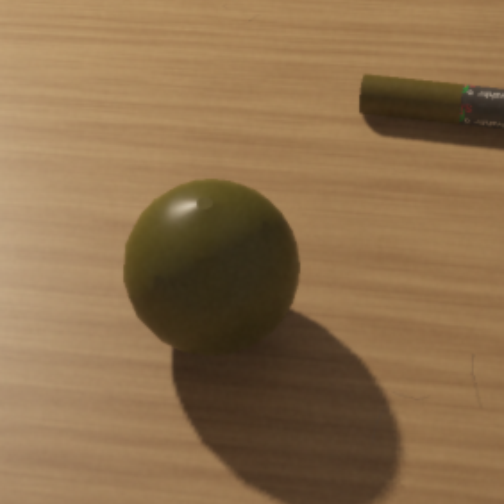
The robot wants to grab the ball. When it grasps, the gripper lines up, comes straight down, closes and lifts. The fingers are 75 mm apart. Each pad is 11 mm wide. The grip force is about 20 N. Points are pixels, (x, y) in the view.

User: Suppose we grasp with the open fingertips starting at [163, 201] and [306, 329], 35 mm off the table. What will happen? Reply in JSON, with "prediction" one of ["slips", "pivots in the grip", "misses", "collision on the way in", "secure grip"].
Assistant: {"prediction": "secure grip"}
